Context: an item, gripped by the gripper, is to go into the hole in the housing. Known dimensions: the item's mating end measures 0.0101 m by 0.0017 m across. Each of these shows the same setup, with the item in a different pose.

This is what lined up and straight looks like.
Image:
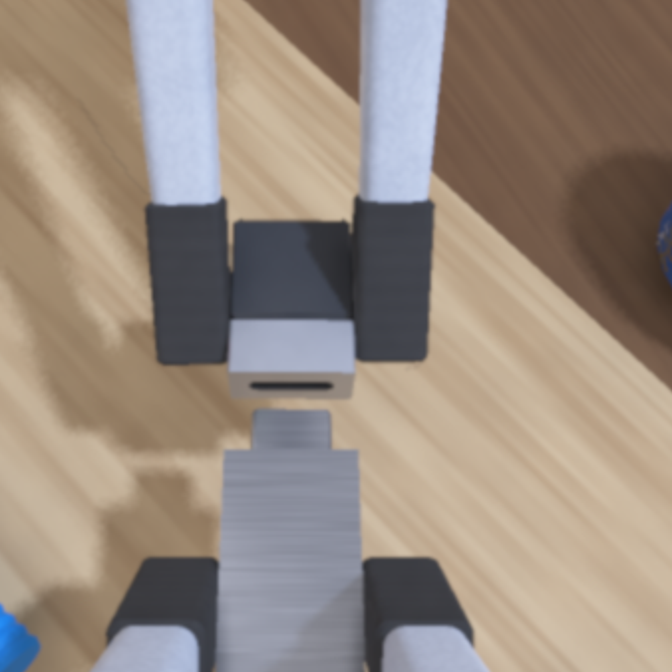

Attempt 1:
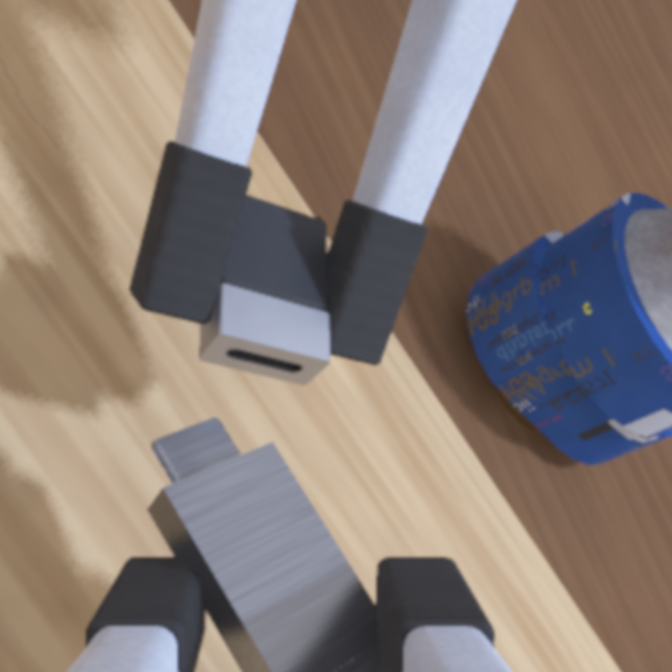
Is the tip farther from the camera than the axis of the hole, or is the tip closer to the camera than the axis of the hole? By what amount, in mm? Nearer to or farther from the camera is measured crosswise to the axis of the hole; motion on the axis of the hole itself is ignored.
closer, 3.2 mm
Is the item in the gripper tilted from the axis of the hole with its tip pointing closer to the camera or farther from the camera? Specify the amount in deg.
closer, 7 degrees
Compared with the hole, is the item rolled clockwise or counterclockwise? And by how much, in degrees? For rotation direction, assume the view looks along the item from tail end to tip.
0 degrees
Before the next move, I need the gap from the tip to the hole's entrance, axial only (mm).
11.9 mm

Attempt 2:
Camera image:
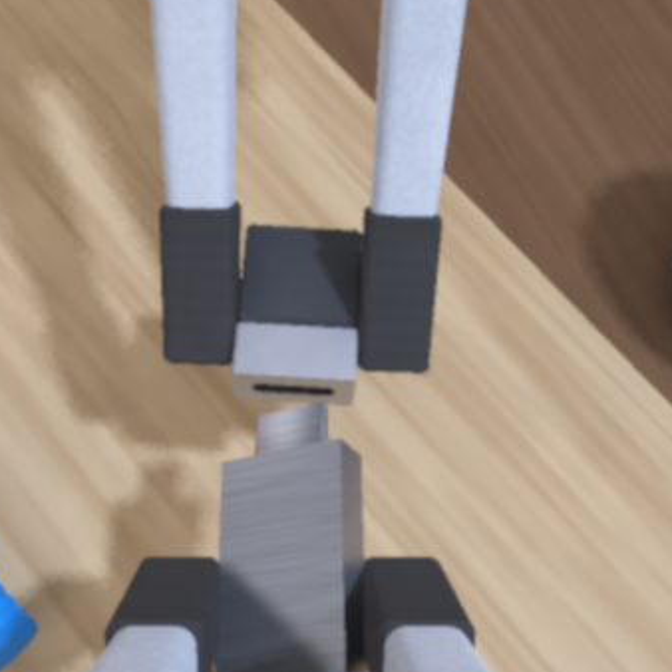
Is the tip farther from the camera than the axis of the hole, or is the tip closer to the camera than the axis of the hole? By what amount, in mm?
closer, 2.4 mm
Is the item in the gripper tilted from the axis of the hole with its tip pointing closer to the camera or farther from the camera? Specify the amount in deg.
0 degrees
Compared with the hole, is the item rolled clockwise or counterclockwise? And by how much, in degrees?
counterclockwise, 28 degrees
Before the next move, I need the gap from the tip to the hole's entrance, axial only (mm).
4.3 mm

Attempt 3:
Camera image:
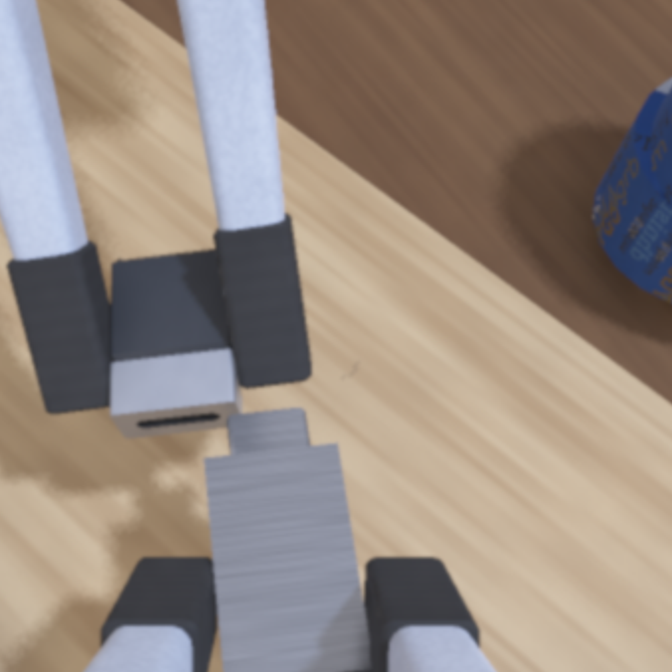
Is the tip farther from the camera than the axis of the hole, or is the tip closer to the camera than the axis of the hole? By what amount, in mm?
closer, 2.5 mm
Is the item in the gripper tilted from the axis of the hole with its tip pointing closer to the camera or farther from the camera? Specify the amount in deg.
farther, 1 degree
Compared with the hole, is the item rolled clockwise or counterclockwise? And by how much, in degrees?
clockwise, 6 degrees
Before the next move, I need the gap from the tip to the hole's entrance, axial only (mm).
0.7 mm

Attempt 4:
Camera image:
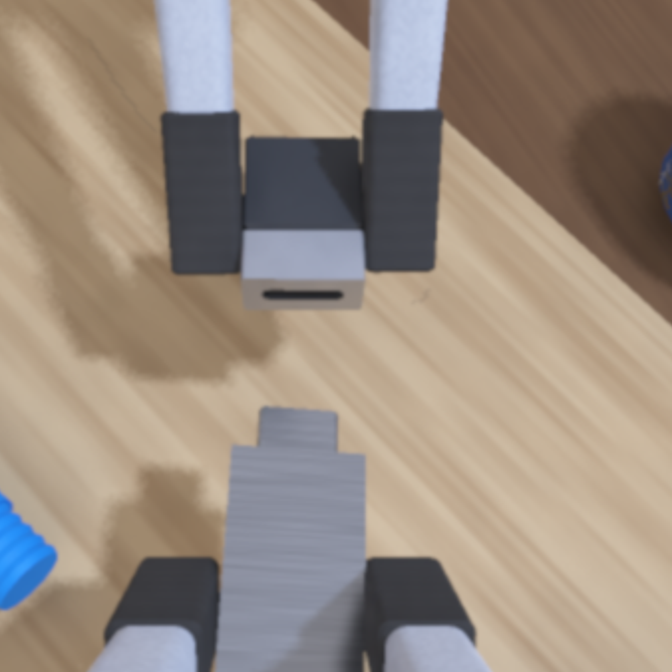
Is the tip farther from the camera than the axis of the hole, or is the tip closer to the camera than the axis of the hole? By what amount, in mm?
farther, 1.3 mm
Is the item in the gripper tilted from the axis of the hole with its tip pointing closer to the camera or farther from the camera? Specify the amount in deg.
0 degrees
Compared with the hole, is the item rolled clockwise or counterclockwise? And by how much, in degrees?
clockwise, 5 degrees
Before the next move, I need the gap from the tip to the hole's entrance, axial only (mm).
16.2 mm

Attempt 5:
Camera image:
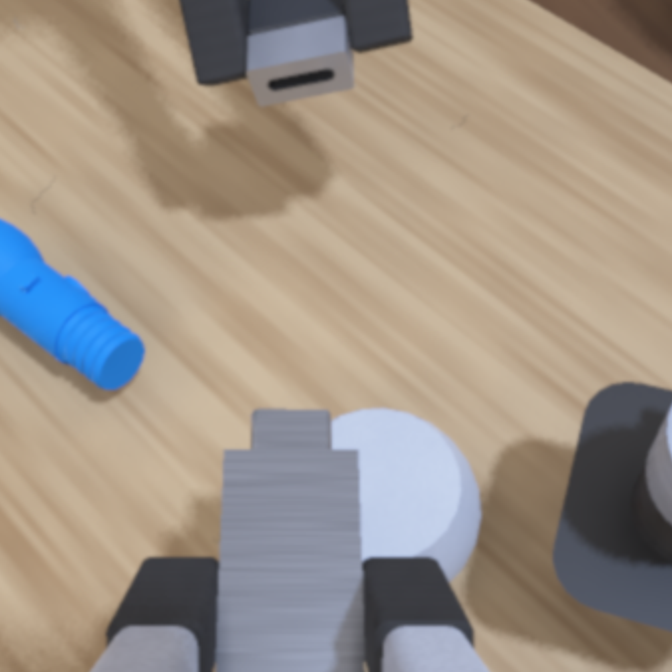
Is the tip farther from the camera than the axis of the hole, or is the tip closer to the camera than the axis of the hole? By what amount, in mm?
closer, 3.5 mm
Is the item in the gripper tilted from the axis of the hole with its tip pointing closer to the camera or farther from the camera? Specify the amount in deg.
0 degrees
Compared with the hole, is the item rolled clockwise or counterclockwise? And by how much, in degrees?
clockwise, 15 degrees
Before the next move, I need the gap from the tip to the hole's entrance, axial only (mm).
59.8 mm

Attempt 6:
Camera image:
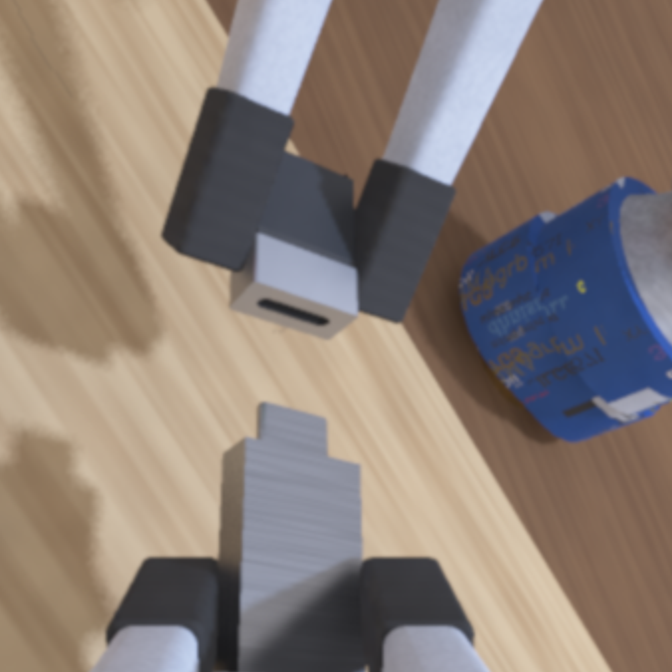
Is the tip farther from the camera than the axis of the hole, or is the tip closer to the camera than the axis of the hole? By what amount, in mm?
farther, 0.2 mm
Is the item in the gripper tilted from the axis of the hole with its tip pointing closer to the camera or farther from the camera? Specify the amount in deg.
0 degrees
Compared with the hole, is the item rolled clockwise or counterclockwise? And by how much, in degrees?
0 degrees
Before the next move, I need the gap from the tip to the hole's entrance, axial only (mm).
14.5 mm

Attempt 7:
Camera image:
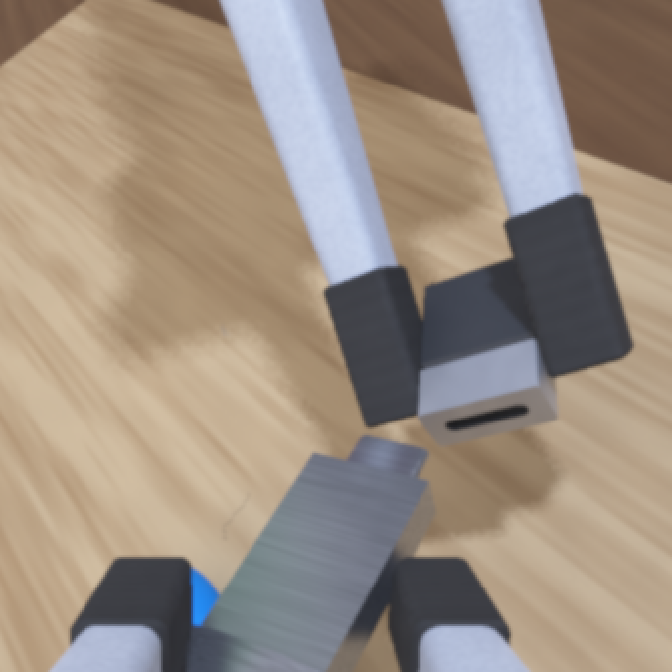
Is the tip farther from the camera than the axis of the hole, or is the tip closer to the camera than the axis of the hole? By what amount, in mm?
farther, 3.7 mm
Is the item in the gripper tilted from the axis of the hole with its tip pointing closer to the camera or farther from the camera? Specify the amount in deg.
farther, 4 degrees
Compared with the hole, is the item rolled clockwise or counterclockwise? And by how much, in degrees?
clockwise, 15 degrees
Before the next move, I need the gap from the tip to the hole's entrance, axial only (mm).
2.1 mm
